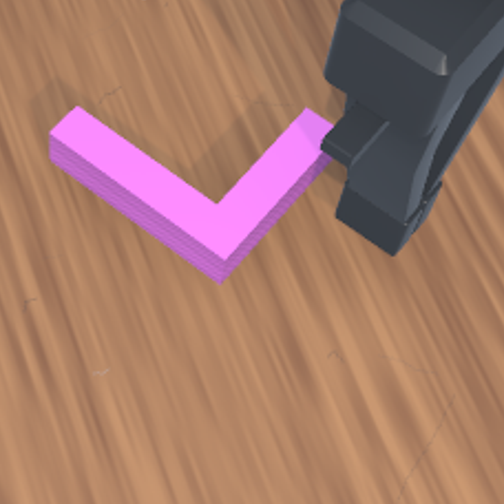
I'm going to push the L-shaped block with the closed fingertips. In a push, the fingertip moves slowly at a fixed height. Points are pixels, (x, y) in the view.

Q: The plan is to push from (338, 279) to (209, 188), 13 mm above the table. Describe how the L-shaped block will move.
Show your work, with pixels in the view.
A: In the view, it goes mostly left.
The center of mass is at (199, 188). Projected to the push's height, it's at (200, 183).
The push's line passes through the center of mass.
Pushing left, through the center of mass, slides it with almost no turn.
Answer: It slides along with almost no turn.
